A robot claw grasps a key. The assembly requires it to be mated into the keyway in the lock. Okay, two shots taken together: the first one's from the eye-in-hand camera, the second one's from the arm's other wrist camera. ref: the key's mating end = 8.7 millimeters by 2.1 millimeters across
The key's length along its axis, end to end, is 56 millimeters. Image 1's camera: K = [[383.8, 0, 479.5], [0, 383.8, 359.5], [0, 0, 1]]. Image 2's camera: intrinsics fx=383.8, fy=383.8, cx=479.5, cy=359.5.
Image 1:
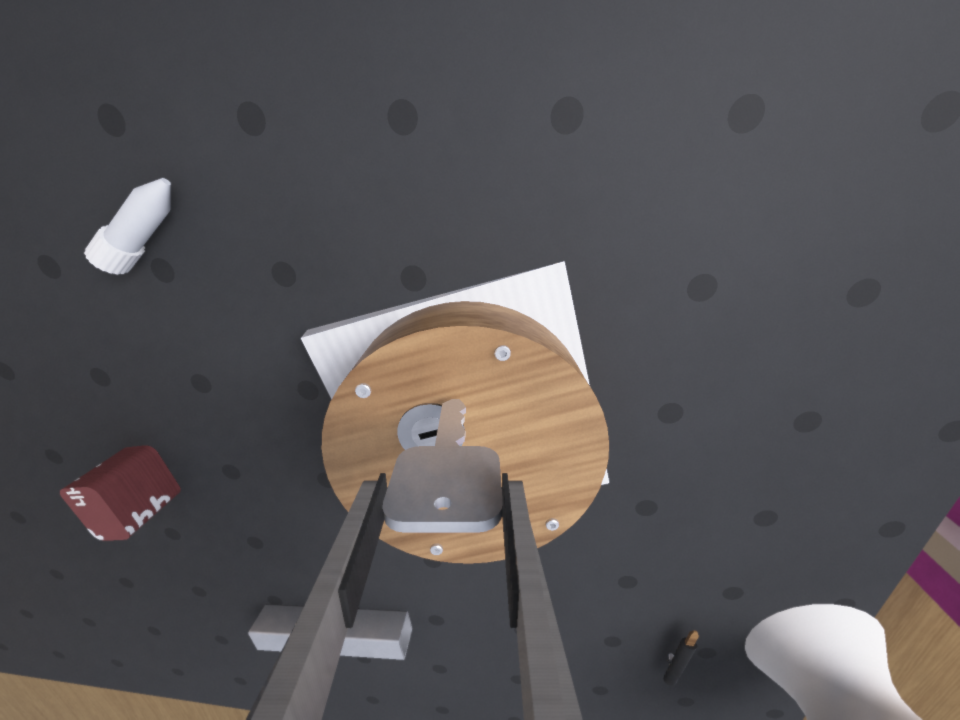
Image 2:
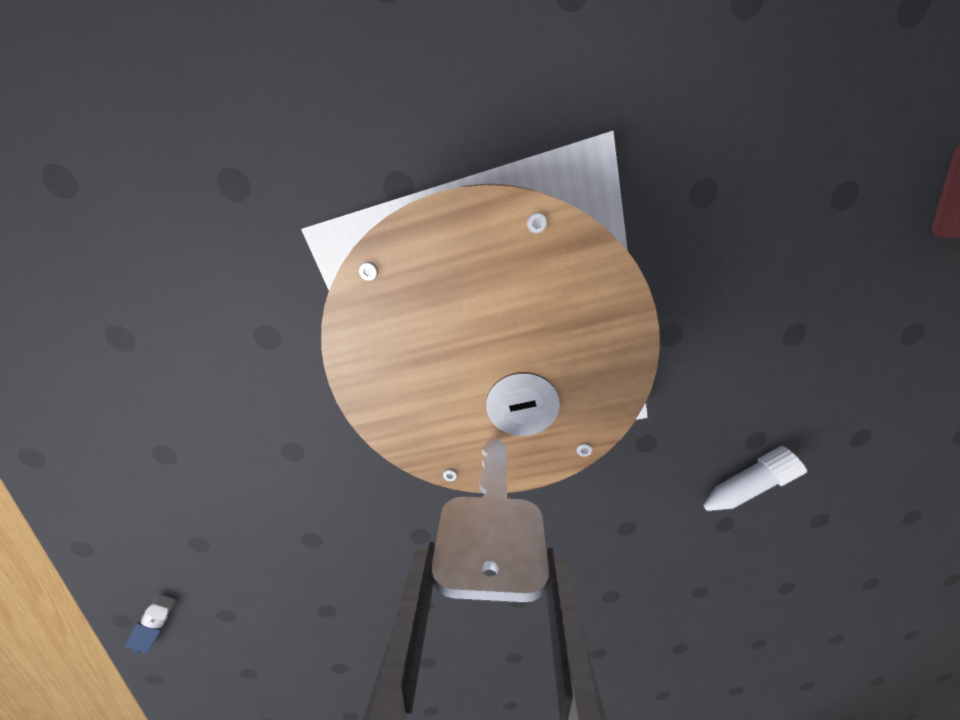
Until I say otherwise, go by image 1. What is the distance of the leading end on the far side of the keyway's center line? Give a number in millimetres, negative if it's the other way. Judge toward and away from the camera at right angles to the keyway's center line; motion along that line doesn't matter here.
-15.9
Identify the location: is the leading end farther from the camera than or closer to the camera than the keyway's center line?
Closer
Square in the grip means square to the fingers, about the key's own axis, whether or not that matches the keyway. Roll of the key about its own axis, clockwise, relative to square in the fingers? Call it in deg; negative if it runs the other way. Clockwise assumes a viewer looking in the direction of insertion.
0
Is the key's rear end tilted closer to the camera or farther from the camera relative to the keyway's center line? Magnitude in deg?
0 degrees
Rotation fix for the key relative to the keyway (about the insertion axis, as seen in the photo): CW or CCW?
CCW
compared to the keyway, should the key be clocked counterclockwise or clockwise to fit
counterclockwise
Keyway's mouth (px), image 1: [431, 434]
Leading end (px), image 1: [455, 401]
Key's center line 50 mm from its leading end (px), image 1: [443, 505]
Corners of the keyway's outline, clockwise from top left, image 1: [418, 434], [441, 428], [444, 434], [420, 439]
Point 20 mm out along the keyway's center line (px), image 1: [423, 468]
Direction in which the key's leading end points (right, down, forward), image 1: [0.00, -0.39, 0.92]
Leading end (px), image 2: [493, 441]
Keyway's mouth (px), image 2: [522, 406]
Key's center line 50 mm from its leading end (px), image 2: [489, 569]
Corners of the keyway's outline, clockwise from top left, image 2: [508, 405], [535, 399], [536, 406], [510, 412]
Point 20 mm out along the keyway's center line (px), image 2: [526, 442]
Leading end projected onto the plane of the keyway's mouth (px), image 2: [493, 439]
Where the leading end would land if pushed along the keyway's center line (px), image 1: [455, 400]
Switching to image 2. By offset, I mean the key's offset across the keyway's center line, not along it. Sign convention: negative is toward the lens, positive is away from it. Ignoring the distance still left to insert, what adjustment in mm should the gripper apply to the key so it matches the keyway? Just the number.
-13.8
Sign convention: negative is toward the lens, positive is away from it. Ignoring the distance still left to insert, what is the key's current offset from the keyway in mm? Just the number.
13.8
